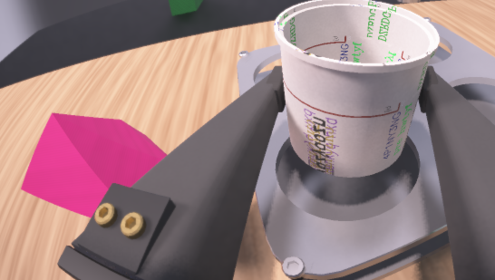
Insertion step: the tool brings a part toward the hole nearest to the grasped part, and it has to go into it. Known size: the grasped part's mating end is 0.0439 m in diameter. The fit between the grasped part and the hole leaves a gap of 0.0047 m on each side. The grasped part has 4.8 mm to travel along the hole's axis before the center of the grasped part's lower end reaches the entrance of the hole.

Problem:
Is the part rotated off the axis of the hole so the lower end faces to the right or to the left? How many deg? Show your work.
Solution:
Lower end at (347, 131)
30 mm back along its center line: (353, 63)
If it were straight, that would be at (343, 62)
The difference has a component of 9.9 px to the right
At about 3.1 px/mm, that's 9.9 / 3.1 = 3.2 mm
Its top leans asin(3.2 / 30) = 6° that way, so its lower end points to the left
=> Left, 6°
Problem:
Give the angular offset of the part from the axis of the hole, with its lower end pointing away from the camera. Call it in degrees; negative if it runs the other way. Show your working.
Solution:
If it were straight, the part would be seen about 48° from end-on
It's seen about 47° from end-on
Its top leans 48 - 47 = 1° nearer to the camera, so its lower end points further from the camera
=> 1
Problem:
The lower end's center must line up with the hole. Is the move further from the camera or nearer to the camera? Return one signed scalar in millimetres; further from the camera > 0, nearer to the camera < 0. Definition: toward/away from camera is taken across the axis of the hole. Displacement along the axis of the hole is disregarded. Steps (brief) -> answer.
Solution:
Lower end at (347, 131), hole at (347, 158)
Gap along the axis ≈ 4.8 mm
Pushed straight in, it lands at (348, 140)
Its miss has a component of 17.8 px further from the camera
Scale that way ≈ 1.87 px/mm
Offset = 17.8 / 1.87 = 9.5 mm
=> -9.5
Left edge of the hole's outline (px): (276, 161)
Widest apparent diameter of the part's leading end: 115 px
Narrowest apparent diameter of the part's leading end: 79 px
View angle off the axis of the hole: 43°
